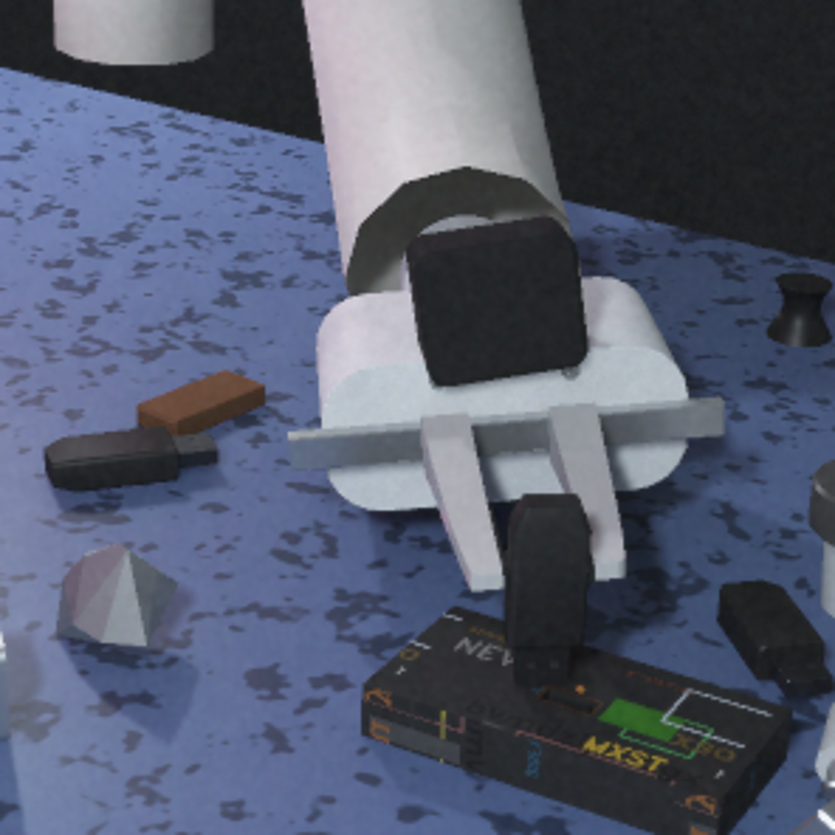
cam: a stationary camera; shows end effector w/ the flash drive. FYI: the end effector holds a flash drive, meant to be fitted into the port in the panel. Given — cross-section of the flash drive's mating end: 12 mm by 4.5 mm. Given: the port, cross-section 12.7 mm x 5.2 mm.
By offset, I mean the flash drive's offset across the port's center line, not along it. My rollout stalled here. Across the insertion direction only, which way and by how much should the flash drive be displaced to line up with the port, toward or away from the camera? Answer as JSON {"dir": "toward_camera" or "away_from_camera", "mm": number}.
{"dir": "toward_camera", "mm": 7}
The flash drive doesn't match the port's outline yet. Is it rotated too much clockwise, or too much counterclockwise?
It's rotated too much counterclockwise.
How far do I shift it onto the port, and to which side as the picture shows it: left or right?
7 mm to the right
